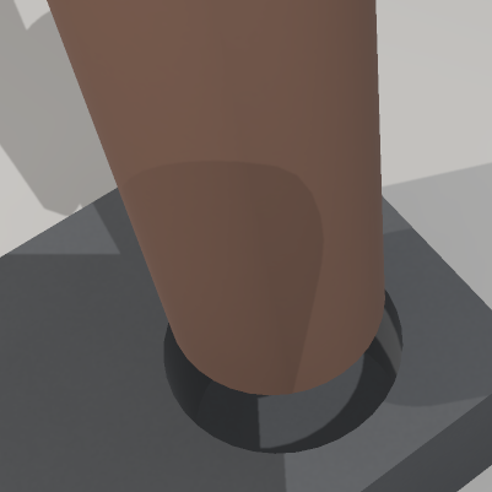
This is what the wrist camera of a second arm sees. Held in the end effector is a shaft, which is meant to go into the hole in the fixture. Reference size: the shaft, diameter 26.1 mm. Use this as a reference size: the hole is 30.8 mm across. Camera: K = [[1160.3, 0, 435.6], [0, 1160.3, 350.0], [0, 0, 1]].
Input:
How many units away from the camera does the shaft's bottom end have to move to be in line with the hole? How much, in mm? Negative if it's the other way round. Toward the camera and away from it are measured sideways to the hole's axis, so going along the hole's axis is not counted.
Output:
0
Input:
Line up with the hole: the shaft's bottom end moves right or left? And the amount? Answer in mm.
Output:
0 mm
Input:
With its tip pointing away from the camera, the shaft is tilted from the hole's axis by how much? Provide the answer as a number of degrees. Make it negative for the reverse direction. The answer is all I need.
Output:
0
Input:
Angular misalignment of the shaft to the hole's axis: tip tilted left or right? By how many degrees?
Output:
0°
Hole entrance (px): (283, 343)
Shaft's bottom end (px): (277, 297)
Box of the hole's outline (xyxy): [163, 242, 402, 453]
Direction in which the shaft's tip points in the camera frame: [-0.02, 0.46, 0.89]
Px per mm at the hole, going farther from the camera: 6.8
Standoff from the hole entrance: 11 mm
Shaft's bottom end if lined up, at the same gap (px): (275, 300)
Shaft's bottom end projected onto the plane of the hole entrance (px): (285, 339)
